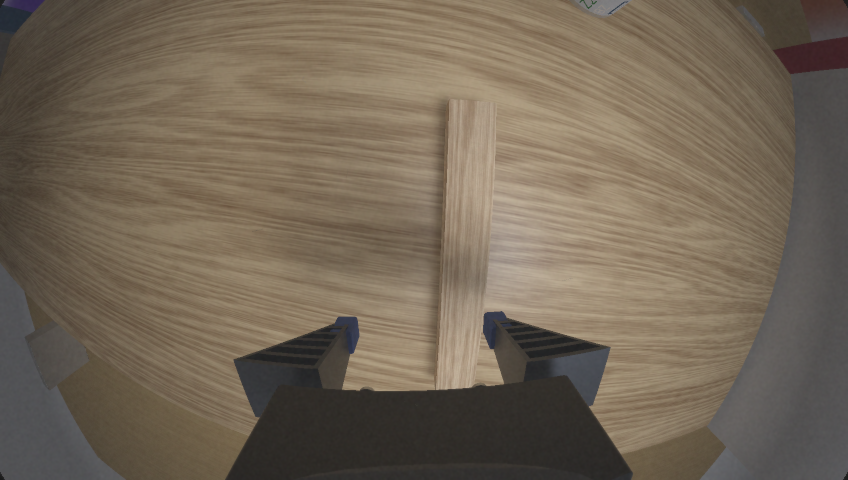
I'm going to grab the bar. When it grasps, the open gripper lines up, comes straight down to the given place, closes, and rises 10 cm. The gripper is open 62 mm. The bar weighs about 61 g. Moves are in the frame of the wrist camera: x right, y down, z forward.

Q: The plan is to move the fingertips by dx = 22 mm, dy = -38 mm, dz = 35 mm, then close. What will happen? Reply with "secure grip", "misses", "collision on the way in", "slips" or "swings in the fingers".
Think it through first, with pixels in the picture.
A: Open fingertips: [406, 249] and [508, 245]
Their height above the table: 11 mm
Way in: clear.
The fingers overlap it by 9 mm from their tips.
Width at the pads: 26 mm
Once gripped, the pads press on it head-on.
Weight: about 61 g
Center of mass: [463, 262], 10 mm horizontally from the middle of where it's gripped
The pads can hold that.
Answer: secure grip

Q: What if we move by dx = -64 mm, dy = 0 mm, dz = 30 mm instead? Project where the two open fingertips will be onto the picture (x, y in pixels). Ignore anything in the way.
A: [273, 307] and [366, 309]

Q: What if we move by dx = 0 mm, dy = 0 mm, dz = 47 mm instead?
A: [373, 306] and [469, 303]

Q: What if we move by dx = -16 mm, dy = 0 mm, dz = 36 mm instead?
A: [345, 308] and [445, 307]

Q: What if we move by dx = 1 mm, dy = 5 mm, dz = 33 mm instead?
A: [371, 319] and [473, 315]
